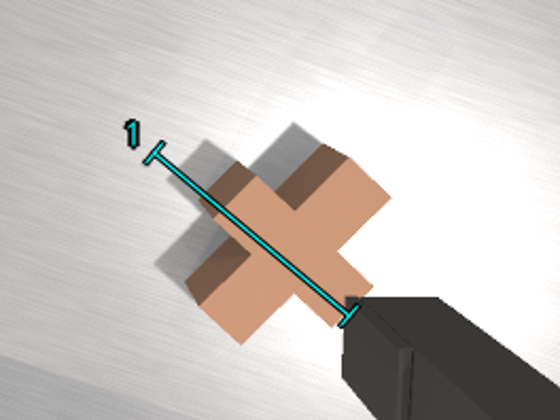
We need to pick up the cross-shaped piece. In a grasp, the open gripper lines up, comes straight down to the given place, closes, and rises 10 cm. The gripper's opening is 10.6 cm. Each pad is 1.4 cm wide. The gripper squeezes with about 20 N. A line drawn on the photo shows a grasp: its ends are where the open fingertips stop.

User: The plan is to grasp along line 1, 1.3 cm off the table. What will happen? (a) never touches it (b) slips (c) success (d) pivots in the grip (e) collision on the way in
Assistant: c
